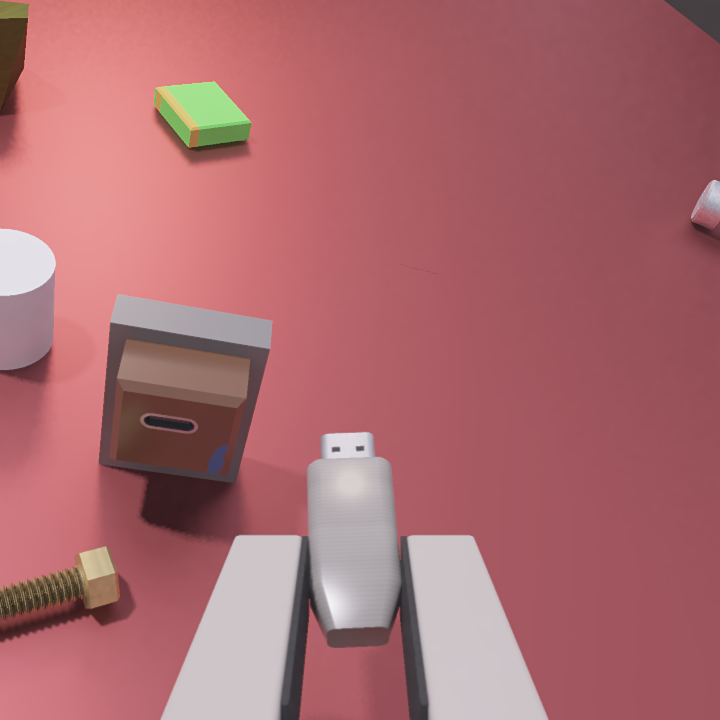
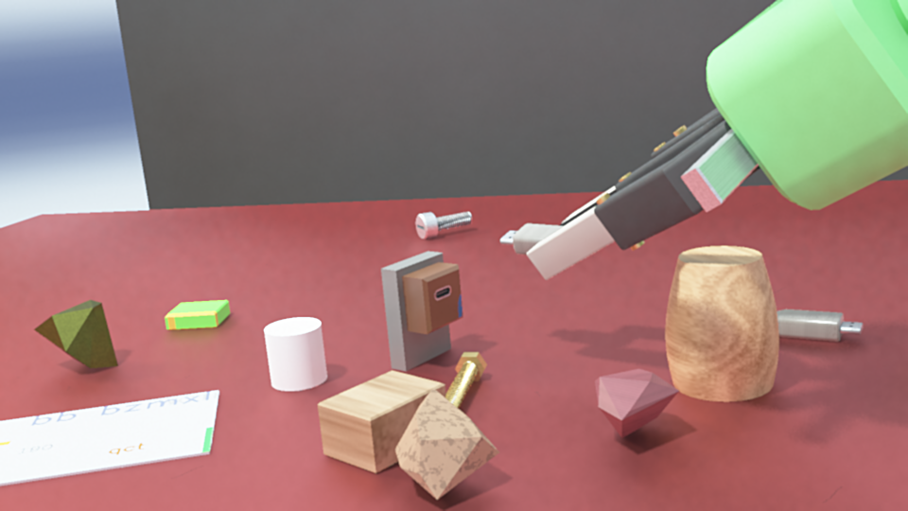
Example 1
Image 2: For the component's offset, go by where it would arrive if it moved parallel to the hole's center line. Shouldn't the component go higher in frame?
No
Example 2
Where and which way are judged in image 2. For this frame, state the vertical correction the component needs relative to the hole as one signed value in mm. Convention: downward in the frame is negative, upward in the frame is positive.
-23.1 mm
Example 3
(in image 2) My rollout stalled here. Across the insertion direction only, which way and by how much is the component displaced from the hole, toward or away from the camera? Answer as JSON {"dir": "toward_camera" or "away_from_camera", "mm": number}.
{"dir": "away_from_camera", "mm": 21.0}
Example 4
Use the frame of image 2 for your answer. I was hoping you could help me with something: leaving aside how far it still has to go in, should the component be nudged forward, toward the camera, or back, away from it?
forward
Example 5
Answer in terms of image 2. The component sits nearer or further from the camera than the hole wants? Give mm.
Further, 21.0 mm.
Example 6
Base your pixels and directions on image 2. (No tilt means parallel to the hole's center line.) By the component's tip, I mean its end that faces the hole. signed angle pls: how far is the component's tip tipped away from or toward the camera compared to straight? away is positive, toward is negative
-2°
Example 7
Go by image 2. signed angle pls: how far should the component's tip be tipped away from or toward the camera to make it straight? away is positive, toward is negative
+2°
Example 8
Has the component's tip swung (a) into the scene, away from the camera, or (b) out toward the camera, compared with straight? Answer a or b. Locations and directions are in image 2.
b
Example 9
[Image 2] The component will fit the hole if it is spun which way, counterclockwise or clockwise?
clockwise
